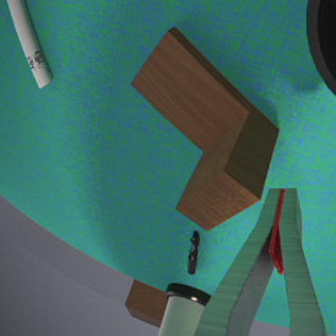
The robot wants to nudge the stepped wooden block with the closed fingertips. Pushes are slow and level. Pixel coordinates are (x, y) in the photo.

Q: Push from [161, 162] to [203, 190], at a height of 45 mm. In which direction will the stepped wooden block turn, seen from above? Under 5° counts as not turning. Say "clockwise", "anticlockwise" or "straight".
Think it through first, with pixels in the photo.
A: In the photo, it goes mostly right.
The center of mass is at [215, 145]. Projected to the push's height, it's at [205, 164].
The push's line passes below the center of mass.
Pushing right, below the center of mass, turns it counterclockwise.
Answer: anticlockwise
